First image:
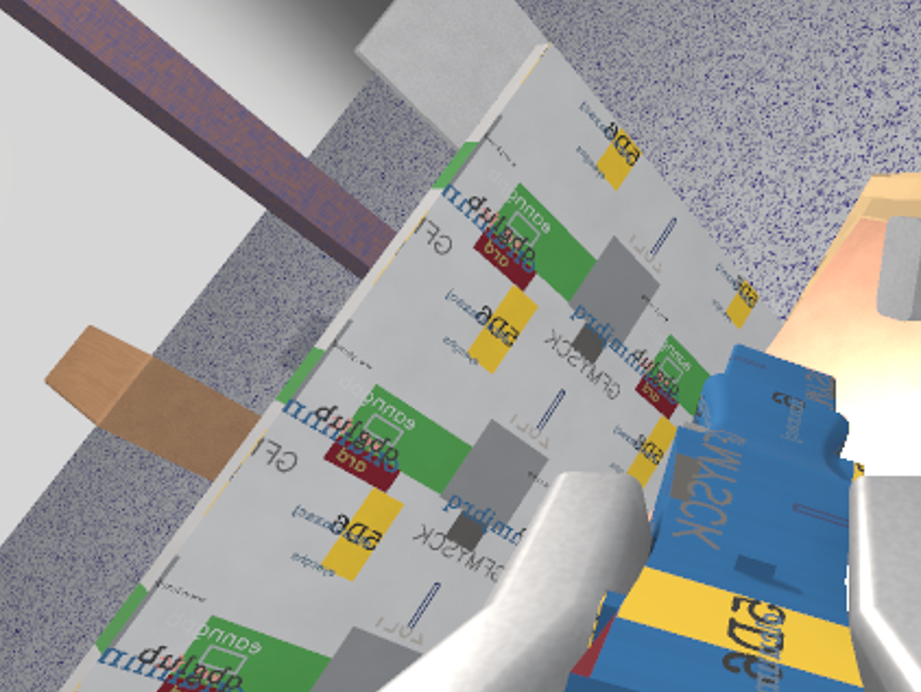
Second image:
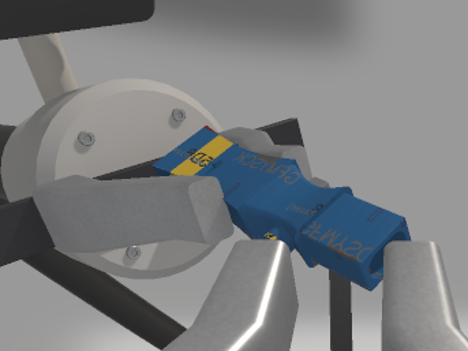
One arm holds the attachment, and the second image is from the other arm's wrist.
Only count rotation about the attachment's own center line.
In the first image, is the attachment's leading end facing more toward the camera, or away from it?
Away
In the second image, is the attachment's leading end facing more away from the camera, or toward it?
Toward
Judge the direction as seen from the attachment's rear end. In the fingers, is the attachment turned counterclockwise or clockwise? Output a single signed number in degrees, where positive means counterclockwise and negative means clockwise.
-19.5
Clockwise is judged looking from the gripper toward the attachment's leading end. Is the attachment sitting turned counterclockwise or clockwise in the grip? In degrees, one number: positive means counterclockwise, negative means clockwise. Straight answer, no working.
-19.5
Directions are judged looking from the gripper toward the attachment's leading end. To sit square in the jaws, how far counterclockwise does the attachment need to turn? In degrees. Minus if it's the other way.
19.5
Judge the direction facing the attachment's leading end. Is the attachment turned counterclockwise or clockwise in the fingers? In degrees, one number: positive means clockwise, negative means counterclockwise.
-19.5
